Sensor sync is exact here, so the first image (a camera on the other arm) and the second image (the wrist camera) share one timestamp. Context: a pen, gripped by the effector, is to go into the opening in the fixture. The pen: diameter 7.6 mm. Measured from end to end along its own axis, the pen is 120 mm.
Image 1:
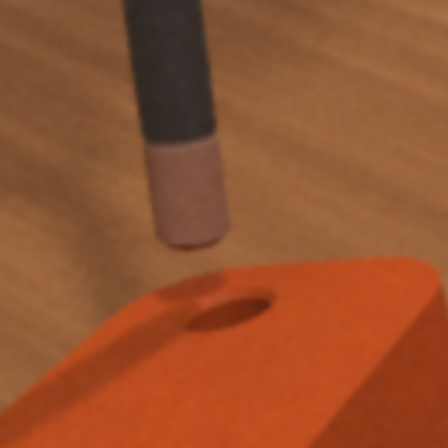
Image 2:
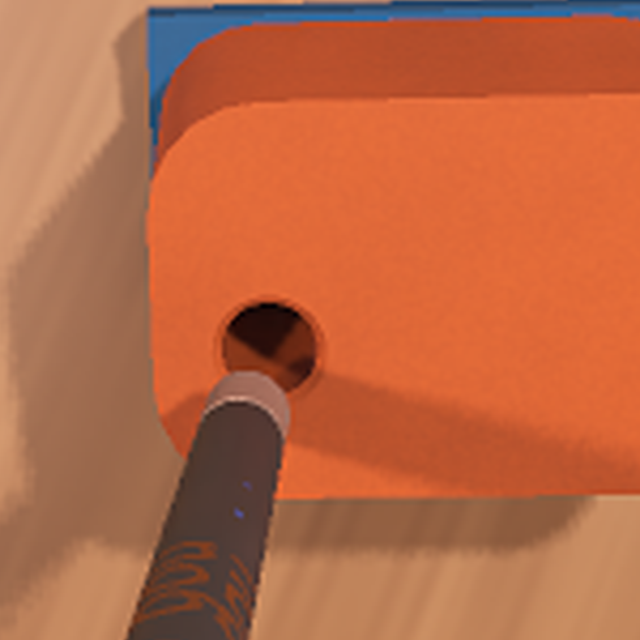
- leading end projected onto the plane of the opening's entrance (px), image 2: (248,381)
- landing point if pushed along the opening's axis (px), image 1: (213,301)
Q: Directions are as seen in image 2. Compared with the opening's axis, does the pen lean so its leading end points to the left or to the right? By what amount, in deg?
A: right, 3.7°
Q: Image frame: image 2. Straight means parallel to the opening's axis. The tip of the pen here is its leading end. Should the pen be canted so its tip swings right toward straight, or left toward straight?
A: Left
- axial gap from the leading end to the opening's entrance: 7.0 mm
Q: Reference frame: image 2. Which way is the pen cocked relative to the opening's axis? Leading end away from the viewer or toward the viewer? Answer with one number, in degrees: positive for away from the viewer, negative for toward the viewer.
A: 8.7
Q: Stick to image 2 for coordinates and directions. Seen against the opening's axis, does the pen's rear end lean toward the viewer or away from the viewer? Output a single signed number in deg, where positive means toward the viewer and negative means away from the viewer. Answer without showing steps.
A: 8.7
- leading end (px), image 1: (194,241)
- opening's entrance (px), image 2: (269,352)
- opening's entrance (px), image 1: (226,309)
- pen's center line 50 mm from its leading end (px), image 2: (200,590)
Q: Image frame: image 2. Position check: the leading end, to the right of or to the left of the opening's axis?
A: left
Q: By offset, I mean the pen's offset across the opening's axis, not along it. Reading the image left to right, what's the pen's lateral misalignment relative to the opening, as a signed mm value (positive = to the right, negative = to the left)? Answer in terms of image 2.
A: -2.0 mm
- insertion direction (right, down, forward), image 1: [0.20, 0.89, 0.42]
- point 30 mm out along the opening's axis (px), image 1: (138,31)
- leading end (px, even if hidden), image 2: (248,410)
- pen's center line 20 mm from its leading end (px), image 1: (168,52)
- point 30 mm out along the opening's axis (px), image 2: (273,492)
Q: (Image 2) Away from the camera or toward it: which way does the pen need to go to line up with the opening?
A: toward
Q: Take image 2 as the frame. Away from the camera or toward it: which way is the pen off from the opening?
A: away
